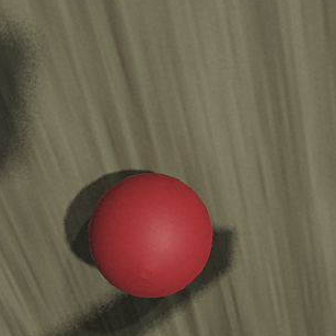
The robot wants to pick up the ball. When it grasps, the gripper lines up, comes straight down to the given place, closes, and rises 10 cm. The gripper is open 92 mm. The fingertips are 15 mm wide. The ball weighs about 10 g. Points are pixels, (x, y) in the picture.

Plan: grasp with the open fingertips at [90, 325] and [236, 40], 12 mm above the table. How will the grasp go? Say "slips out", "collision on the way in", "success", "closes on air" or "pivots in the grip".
success
